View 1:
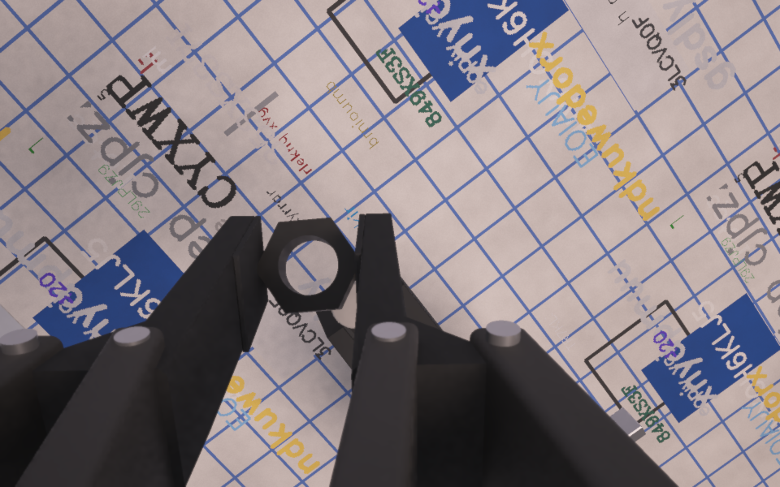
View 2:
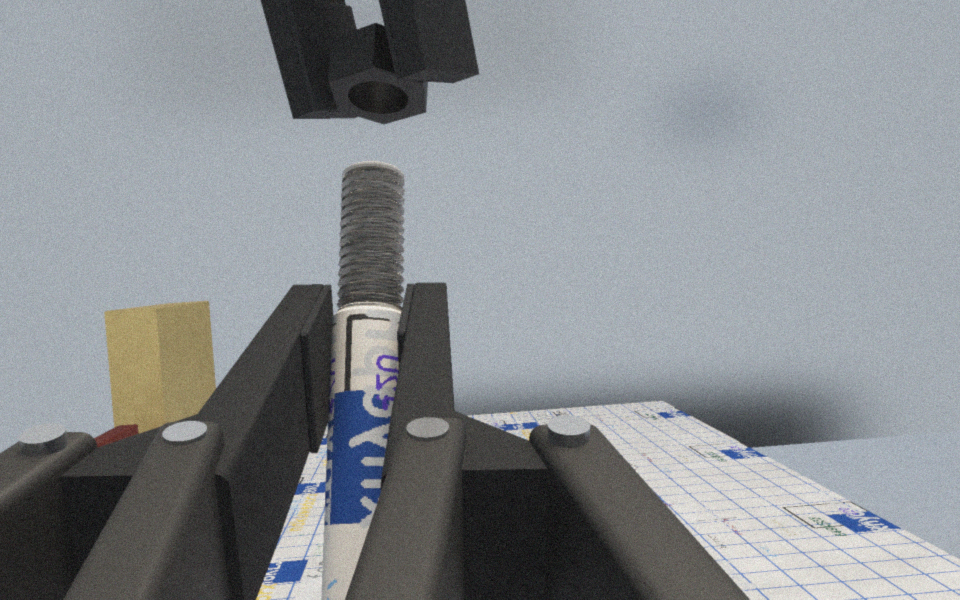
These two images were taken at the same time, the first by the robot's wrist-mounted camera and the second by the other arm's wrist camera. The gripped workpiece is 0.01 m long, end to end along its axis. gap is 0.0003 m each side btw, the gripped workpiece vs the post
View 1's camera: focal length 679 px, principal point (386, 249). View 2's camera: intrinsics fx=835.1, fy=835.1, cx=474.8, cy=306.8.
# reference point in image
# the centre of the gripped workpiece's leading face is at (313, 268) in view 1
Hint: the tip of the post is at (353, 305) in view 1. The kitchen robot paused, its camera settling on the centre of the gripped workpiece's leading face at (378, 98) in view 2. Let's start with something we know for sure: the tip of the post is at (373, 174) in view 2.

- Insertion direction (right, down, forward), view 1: [0.05, 0.07, 1.00]
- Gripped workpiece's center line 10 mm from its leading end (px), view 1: (308, 265)

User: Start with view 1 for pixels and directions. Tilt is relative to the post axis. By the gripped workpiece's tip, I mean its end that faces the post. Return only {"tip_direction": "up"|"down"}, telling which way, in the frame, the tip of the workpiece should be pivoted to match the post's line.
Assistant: {"tip_direction": "up"}

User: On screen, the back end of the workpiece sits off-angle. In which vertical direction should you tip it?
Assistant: Down
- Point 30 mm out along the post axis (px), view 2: (376, 36)
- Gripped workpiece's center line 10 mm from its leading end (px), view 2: (381, 56)
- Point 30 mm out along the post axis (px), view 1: (339, 306)
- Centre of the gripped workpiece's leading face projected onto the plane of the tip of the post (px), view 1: (327, 272)
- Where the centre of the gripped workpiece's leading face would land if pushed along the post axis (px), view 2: (376, 199)

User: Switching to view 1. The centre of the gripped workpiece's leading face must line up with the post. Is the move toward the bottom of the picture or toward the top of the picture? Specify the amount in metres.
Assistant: 0.008 m down

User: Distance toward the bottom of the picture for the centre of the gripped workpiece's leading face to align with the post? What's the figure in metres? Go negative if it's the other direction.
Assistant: 0.008

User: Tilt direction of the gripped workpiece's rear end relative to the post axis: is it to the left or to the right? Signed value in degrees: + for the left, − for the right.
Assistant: -2.3

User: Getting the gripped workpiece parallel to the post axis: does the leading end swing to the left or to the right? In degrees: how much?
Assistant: 2.3 degrees right

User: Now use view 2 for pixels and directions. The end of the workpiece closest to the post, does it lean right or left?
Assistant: It leans left.

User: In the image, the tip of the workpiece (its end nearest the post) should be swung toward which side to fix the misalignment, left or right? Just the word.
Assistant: right
